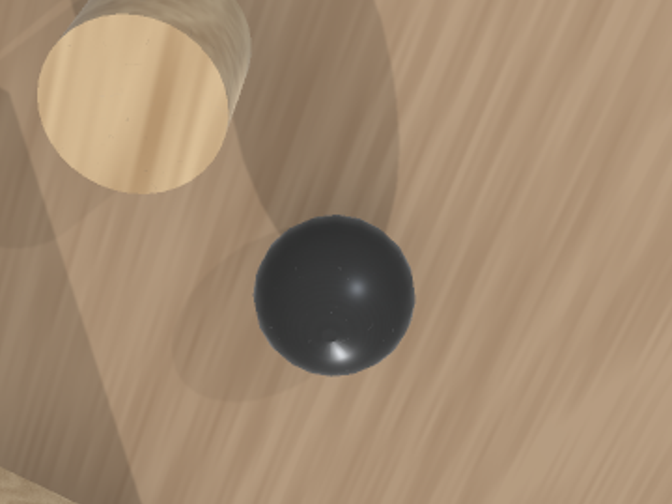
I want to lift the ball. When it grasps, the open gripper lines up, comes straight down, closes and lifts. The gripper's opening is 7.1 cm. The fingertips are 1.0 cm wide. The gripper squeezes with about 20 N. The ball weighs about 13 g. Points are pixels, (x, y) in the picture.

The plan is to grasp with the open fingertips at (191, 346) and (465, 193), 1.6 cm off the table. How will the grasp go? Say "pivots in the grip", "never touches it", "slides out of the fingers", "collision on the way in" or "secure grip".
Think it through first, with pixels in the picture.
Way in: clear.
The fingers overlap it by 1.9 cm from their tips.
Width at the pads: 3.3 cm
Once gripped, the pads press on it about 10° from head-on.
Weight: about 13 g
Center of mass: (334, 295), 0.6 cm horizontally from the middle of where it's gripped
The pads can hold that.
Answer: secure grip
